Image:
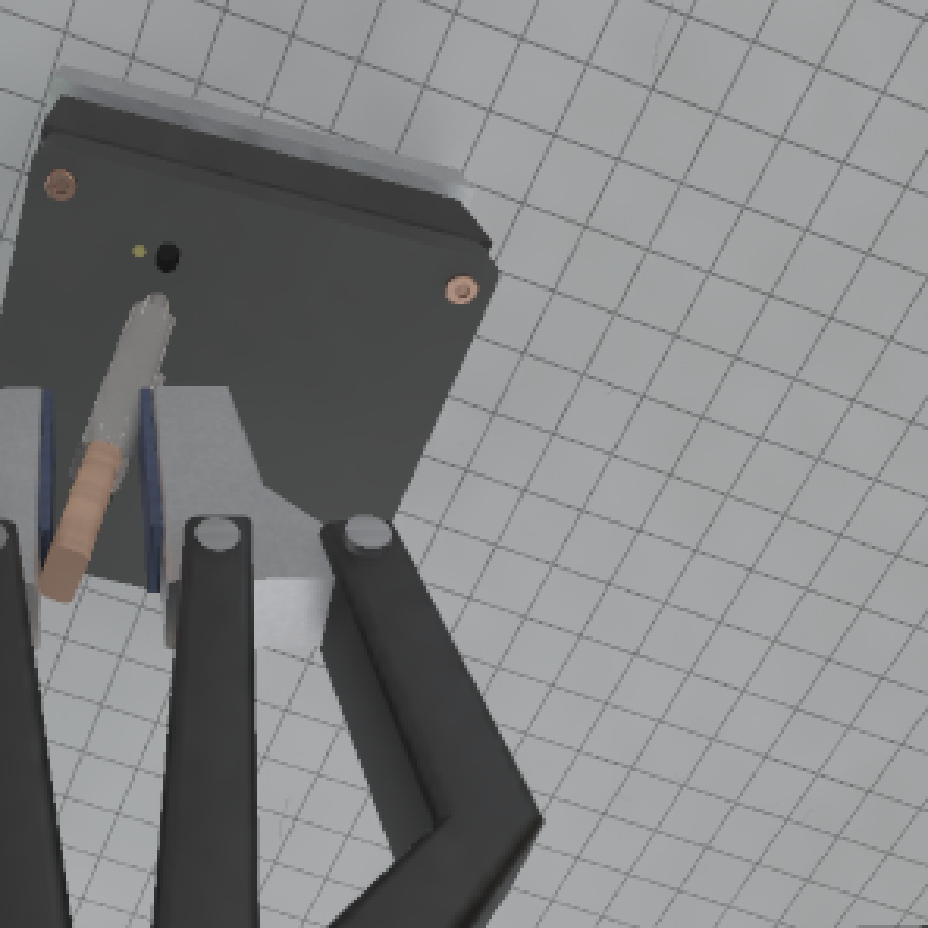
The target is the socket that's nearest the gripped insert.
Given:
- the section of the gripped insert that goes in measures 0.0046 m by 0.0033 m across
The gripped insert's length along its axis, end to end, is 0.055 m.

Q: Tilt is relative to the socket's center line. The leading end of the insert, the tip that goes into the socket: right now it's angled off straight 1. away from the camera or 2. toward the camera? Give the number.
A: 2

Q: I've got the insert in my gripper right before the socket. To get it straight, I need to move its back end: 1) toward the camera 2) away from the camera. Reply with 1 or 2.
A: 1

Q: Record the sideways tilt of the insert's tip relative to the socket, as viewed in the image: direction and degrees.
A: Right, 7.3°

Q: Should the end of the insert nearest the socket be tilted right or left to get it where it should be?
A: left

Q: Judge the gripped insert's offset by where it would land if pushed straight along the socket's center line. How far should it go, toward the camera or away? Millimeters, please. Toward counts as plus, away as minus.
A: -1.2 mm

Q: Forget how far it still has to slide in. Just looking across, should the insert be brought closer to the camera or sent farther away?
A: farther away

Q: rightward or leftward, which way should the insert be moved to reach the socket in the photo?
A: rightward

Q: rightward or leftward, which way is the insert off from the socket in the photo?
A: leftward

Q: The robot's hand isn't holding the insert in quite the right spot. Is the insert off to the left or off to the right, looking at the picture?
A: It's off to the left.
